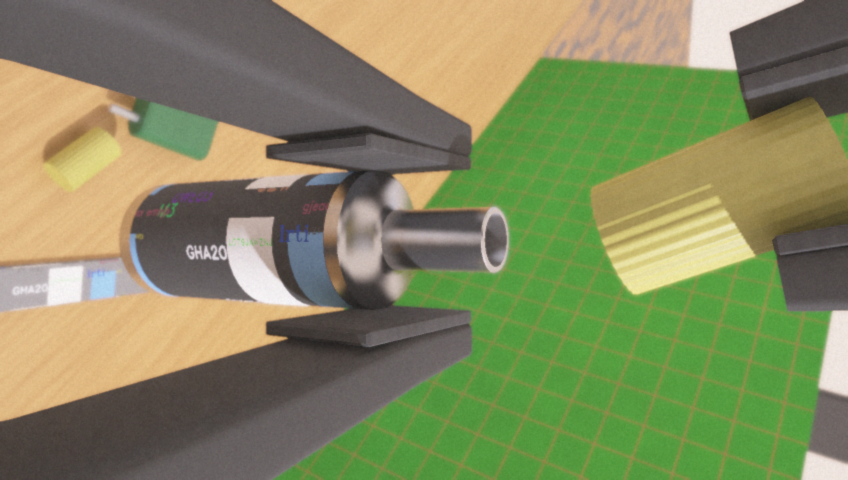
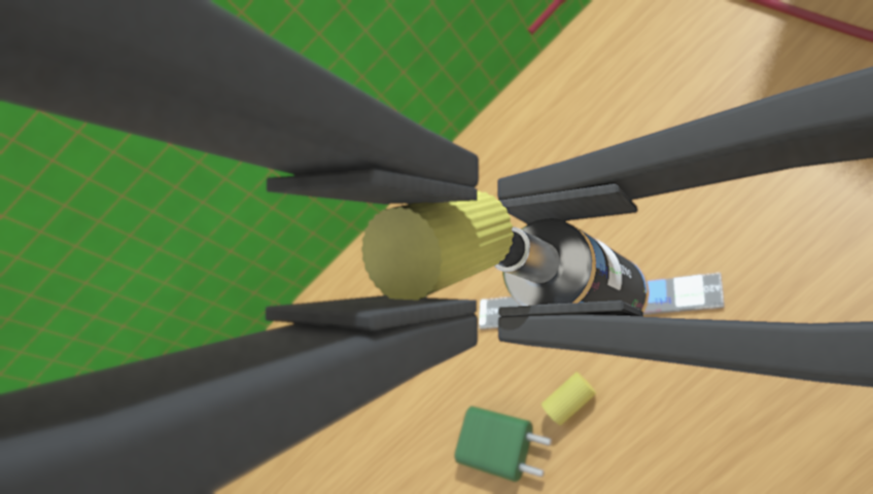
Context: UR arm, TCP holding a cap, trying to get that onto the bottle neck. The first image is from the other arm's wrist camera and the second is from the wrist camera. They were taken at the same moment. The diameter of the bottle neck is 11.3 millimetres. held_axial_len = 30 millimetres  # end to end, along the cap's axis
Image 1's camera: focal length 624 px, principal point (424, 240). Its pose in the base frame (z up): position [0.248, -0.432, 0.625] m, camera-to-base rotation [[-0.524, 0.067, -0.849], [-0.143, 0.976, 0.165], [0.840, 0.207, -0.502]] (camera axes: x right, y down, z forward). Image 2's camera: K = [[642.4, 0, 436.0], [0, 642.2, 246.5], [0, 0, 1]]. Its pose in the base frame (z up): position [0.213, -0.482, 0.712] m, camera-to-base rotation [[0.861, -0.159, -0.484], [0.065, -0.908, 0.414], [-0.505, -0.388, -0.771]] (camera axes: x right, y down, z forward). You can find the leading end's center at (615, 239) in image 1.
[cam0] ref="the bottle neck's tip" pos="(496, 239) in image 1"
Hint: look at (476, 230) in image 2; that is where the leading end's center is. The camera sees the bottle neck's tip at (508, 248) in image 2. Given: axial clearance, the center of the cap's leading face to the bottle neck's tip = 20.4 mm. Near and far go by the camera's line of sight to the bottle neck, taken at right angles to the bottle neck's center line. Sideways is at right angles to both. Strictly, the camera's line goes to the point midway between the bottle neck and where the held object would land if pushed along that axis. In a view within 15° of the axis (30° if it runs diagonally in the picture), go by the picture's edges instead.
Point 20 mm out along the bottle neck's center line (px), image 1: (616, 239)
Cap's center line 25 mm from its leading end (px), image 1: (797, 172)
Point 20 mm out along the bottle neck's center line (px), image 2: (468, 231)
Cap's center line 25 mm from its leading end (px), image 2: (414, 250)
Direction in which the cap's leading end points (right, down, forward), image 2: [0.51, -0.17, 0.84]
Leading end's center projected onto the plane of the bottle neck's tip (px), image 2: (516, 248)
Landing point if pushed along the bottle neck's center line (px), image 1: (491, 239)
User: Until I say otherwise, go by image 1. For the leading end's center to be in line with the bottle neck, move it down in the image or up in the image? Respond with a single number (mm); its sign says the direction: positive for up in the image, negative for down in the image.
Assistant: 0
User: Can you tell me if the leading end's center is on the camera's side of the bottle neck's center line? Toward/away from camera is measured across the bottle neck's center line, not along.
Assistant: Yes
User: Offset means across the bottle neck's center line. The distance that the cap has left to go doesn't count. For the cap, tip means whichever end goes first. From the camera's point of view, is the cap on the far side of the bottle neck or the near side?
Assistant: The near side
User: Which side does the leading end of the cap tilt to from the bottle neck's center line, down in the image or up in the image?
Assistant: Down
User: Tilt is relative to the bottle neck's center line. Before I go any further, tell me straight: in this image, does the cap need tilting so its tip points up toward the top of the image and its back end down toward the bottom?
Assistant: Yes
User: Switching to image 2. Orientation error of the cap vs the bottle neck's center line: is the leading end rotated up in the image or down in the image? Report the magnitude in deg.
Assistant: Up, 19°
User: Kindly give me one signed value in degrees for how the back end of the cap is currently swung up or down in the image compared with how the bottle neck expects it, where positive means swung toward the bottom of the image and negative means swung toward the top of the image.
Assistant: +19°
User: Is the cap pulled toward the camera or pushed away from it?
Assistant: pulled
